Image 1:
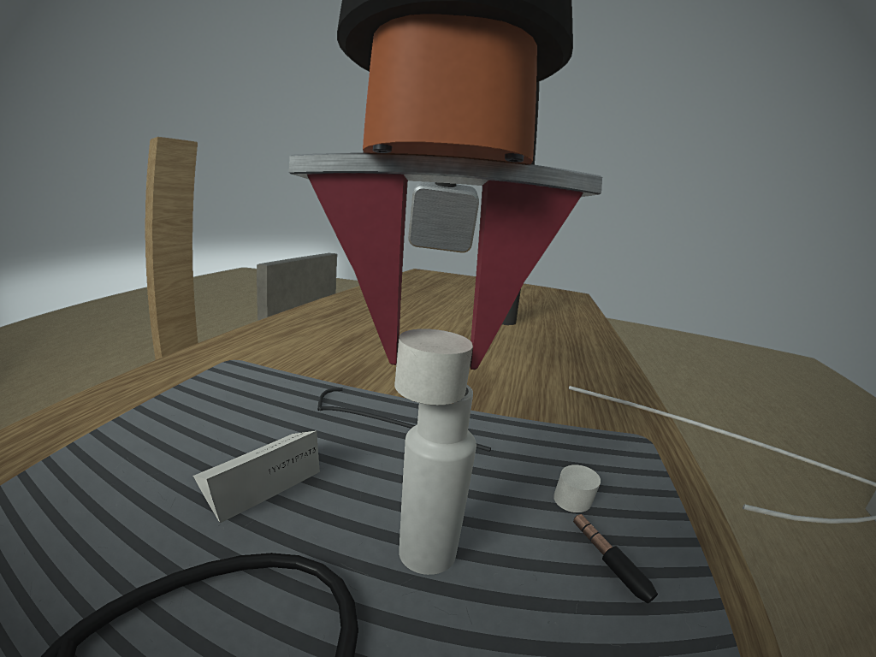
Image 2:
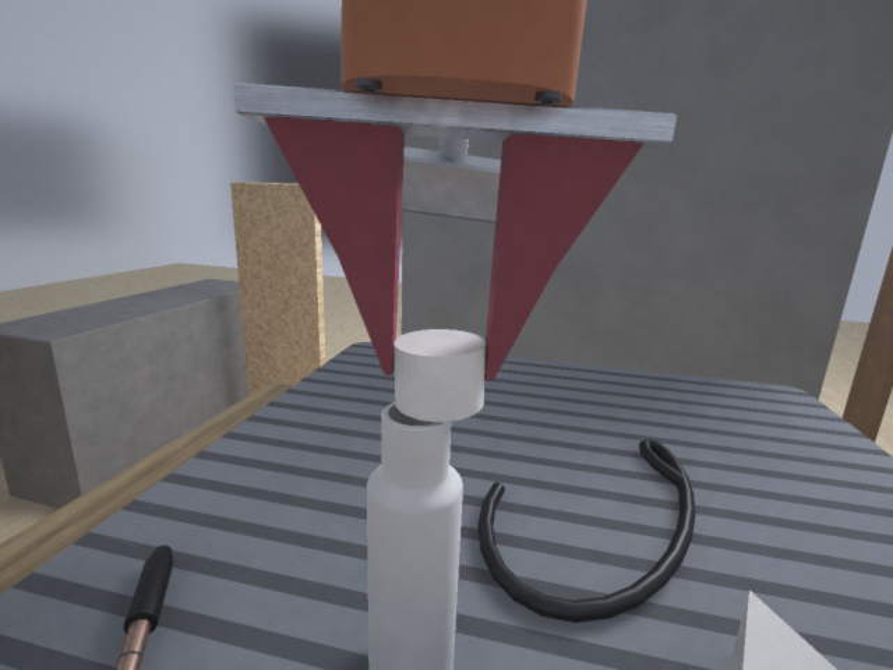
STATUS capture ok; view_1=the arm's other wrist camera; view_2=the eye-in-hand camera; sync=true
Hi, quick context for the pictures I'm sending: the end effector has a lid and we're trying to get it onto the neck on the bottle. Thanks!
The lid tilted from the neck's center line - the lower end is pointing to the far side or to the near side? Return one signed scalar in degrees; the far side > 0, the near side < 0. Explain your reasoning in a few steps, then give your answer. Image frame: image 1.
If it were straight, the lid would be seen about 65° from end-on
It's seen about 64° from end-on
Its tail end leans 65 - 64 = 1° to the near side, so its lower end points to the far side
=> +1

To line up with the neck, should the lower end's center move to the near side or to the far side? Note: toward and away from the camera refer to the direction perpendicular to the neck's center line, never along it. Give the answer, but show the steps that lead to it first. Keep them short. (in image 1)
Image 1: lower end at (430, 388), neck at (447, 388)
Image 2: lower end at (439, 402), neck at (416, 412)
Let g be the gap along the axis, d the offset away from image 1's camera, and s the offset to the right in image 1
s ≈ -5.9 mm
In image 1 it looks -0.5 mm out along the axis: 0.9 g + 0.43 d + 0.01 s = -0.5
In image 2 it looks 2.8 mm out along the axis: 0.9 g - 0.44 d + 0.04 s = 2.8
Solving: g = 1.4 mm, d = -4.0 mm
=> far side
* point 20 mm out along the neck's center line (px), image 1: (452, 335)
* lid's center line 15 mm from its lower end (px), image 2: (439, 350)
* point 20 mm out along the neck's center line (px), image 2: (418, 341)
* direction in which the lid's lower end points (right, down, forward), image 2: [-0.01, 0.96, 0.27]
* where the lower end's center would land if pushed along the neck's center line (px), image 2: (439, 407)
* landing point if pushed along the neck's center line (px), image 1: (429, 392)

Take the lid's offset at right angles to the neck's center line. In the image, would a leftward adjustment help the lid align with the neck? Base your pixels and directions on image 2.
Yes

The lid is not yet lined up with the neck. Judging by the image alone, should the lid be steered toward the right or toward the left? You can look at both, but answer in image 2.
Toward the left
